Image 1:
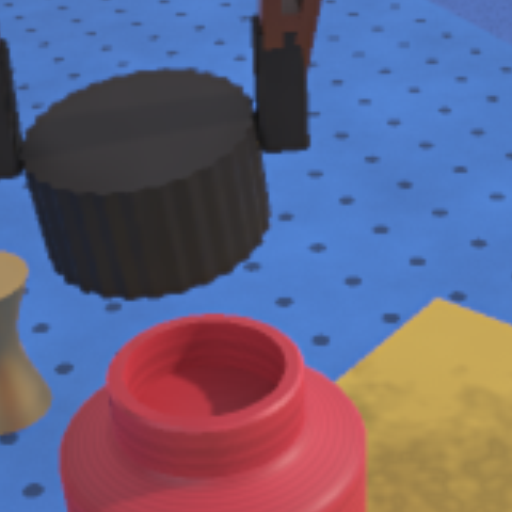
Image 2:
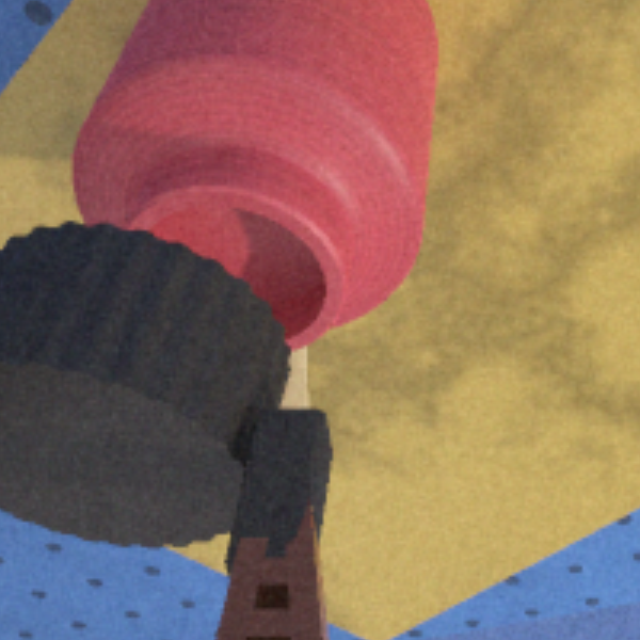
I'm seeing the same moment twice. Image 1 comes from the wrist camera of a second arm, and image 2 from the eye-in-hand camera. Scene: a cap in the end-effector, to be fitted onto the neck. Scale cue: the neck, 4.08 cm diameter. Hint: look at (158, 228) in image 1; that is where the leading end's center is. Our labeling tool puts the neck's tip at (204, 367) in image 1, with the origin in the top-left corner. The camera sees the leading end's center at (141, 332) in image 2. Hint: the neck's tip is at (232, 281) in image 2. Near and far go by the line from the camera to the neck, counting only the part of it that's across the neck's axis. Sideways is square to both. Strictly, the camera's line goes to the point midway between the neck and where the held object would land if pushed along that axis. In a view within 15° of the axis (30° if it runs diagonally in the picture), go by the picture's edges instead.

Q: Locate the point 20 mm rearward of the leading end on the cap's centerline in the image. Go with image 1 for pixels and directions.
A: (140, 145)
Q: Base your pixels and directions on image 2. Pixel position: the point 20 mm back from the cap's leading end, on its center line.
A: (95, 441)
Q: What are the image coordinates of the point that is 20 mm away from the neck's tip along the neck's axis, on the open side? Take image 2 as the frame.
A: (209, 361)
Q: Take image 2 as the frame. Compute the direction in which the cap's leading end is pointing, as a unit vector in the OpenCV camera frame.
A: [0.09, -0.77, 0.63]
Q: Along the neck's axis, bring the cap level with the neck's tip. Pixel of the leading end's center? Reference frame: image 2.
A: (180, 224)
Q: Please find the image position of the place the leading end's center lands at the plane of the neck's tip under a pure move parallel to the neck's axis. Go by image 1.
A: (170, 335)
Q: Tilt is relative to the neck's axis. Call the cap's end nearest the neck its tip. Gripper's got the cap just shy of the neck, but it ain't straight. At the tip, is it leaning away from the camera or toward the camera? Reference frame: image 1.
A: Away
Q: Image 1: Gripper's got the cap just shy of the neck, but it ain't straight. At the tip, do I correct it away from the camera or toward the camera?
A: Toward
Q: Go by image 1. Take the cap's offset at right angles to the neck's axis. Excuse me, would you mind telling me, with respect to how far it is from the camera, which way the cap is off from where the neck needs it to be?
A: Too far from the camera
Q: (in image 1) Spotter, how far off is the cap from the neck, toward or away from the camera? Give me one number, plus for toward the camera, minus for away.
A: -12.7 mm
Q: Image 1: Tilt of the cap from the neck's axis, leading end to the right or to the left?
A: Right
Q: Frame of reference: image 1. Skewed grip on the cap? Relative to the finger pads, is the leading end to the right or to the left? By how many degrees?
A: Right, 5 deg
